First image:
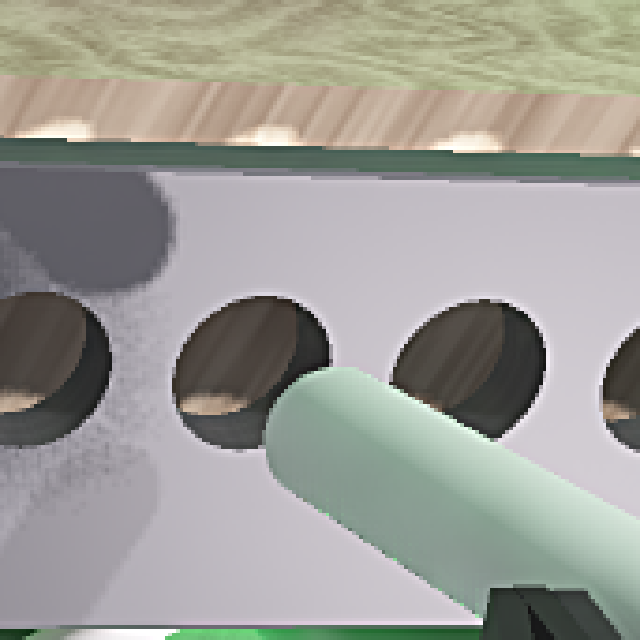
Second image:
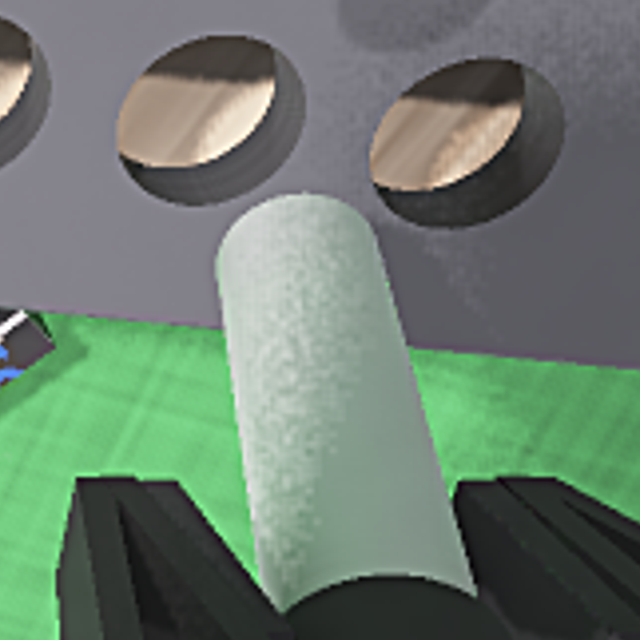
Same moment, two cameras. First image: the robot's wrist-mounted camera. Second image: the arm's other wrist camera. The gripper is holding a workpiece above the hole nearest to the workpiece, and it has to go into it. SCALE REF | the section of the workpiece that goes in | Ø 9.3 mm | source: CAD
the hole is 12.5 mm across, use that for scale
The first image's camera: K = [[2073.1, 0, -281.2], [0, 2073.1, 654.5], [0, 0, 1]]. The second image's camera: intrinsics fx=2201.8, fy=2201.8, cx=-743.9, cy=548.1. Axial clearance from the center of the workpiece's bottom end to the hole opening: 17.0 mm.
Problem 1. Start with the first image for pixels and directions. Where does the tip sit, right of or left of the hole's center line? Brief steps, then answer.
Tip at [318, 427], hole at [252, 374]
Gap along the axis ≈ 17.0 mm
Pushed straight in, it lands at [236, 343]
Its miss has a component of 19.5 px left
Scale that way ≈ 12.8 px/mm
Offset = 19.5 / 12.8 = 1.5 mm
So: left
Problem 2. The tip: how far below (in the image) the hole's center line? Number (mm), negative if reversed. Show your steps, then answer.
Tip at [318, 427], hole at [252, 374]
Gap along the axis ≈ 17.0 mm
Pushed straight in, it lands at [236, 343]
Its miss has a component of 32.4 px up in the image
Scale that way ≈ 12.62 px/mm
Offset = 32.4 / 12.62 = 2.6 mm
So: -2.6
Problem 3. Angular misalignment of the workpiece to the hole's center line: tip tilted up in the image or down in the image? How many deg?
2 degrees down
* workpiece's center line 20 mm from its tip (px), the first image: [497, 534]
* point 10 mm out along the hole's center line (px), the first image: [299, 423]
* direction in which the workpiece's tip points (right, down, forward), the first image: [-0.29, -0.42, 0.86]
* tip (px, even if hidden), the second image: [294, 255]
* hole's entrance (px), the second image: [210, 122]
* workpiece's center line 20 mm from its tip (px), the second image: [326, 406]
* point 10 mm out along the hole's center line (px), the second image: [249, 175]
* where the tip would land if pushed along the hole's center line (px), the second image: [224, 157]
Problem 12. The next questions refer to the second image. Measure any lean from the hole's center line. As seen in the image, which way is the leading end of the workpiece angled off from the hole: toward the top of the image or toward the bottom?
top
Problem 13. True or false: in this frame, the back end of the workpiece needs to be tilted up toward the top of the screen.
True
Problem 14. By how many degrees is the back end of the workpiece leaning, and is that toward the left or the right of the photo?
10°, toward the left.
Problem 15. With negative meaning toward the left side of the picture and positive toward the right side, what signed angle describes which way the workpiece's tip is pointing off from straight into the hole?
+10°
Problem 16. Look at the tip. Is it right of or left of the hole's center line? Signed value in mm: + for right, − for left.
1.5
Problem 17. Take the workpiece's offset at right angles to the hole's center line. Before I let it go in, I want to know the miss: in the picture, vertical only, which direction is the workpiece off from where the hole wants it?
Down
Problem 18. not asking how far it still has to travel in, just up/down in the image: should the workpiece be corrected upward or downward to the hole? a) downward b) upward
b
